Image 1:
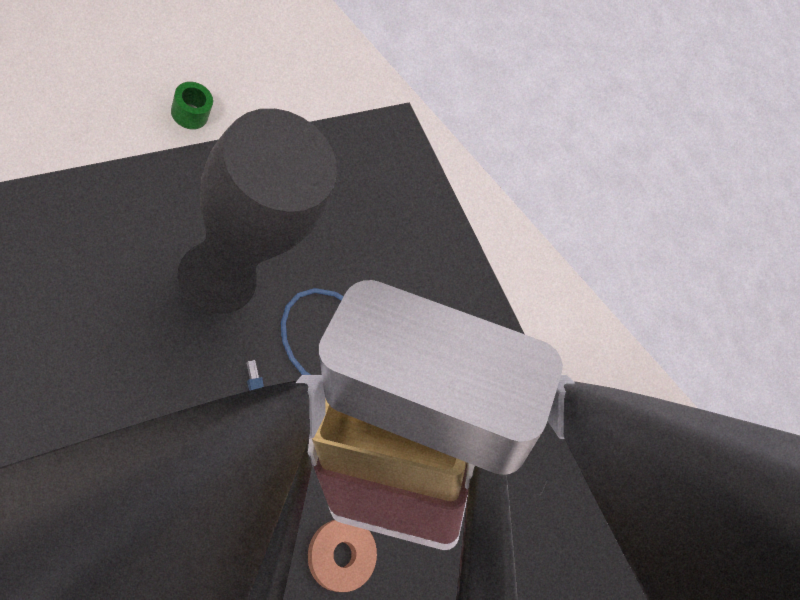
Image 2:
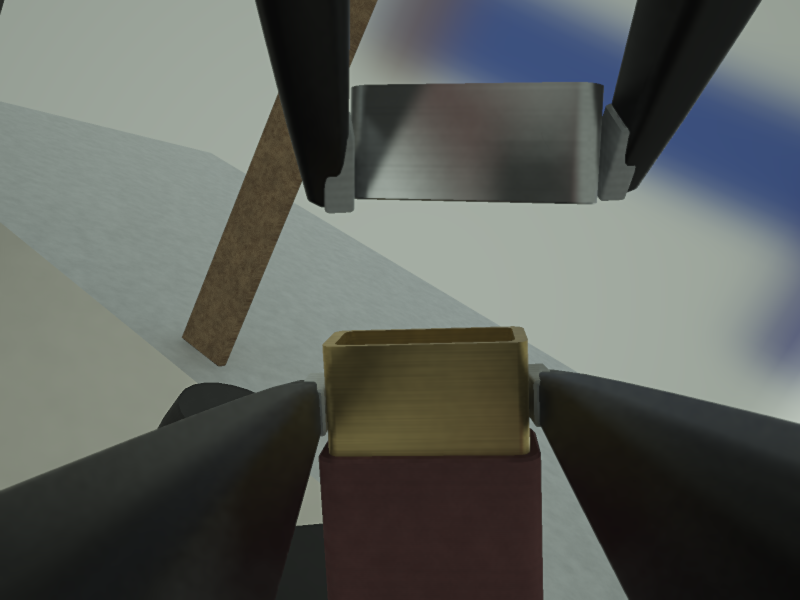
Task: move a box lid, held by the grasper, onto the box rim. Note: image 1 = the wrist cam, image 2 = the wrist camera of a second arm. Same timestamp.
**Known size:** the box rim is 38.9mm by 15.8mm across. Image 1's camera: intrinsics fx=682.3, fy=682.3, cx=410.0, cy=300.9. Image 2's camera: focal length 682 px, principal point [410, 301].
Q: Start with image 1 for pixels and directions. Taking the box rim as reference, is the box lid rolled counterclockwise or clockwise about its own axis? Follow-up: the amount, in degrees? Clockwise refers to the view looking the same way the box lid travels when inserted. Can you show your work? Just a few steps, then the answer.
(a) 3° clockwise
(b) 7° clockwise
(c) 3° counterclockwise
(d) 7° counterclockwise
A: Across its leading end, its midline runs from [337, 361] to [532, 435]
Matched to the box rim, that would run from [333, 371] to [534, 424]
So it's rolled about 7° clockwise
Answer: b
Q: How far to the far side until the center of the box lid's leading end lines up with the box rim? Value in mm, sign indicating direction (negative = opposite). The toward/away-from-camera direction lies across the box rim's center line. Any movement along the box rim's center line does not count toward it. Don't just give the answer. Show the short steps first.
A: Image 1: leading end at [432, 397], box rim at [392, 428]
Image 2: leading end at [473, 201], box rim at [425, 335]
Let g be the gap along the axis, d the offset away from image 1's camera, and s the offset to the right in image 1
s ≈ 9.5 mm
In image 1 it looks 5.7 mm out along the axis: 0.37 g + 0.93 d - 0.07 s = 5.7
In image 2 it looks 25.0 mm out along the axis: 0.98 g + 0.19 d + 0.04 s = 25.0
Solving: g = 25.8 mm, d = -3.4 mm
Answer: 3.4
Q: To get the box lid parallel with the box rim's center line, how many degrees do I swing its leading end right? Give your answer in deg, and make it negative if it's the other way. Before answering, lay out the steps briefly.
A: Leading end at [432, 397]
10 mm back along its center line: [436, 377]
If it were straight, that would be at [433, 377]
The difference has a component of 3.1 px right
At about 4.96 px/mm, that's 3.1 / 4.96 = 0.6 mm
Its tail end leans asin(0.6 / 10) = 3° that way, so its leading end points left
Answer: 3
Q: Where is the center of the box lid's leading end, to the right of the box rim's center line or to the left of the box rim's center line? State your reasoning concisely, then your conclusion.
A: Leading end at [432, 397], box rim at [392, 428]
Gap along the axis ≈ 25.8 mm
Pushed straight on, it lands at [430, 440]
Its miss has a component of 38.2 px right
Scale that way ≈ 4.04 px/mm
Offset = 38.2 / 4.04 = 9.5 mm
Answer: right
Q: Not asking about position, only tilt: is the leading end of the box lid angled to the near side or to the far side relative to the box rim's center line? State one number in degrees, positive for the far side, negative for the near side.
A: 1
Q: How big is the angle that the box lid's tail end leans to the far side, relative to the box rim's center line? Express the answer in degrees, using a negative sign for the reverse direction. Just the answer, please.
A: -1
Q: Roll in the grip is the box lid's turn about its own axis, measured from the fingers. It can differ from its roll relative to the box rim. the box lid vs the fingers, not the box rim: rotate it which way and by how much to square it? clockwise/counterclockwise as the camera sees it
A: counterclockwise, 21°
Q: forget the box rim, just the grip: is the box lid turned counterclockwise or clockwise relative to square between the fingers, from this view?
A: clockwise
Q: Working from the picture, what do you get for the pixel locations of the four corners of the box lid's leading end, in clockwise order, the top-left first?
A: [357, 321], [545, 392], [517, 482], [316, 403]
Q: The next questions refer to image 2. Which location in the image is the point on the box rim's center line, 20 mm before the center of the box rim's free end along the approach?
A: [421, 234]
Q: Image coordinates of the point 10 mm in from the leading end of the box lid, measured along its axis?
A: [475, 147]
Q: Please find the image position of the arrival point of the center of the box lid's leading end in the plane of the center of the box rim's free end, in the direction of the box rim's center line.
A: [477, 335]
